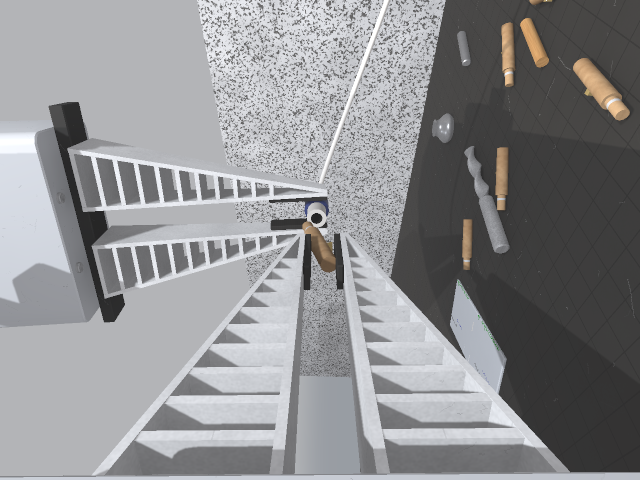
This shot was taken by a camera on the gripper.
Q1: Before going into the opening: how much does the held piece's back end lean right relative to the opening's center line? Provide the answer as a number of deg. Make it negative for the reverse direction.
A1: 13

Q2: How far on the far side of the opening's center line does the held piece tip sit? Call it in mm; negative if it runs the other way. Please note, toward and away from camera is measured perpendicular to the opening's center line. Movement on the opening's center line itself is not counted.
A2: -0.3
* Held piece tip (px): (307, 226)
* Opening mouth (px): (316, 218)
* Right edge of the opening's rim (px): (322, 218)
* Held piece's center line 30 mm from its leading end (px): (323, 254)
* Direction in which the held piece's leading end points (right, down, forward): [-0.23, -0.38, 0.90]
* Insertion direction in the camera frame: [0.00, -0.39, 0.92]
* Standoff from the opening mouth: 11.2 mm
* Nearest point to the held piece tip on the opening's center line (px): (316, 227)
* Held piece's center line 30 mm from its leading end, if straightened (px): (305, 254)
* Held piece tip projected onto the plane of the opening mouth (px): (307, 217)
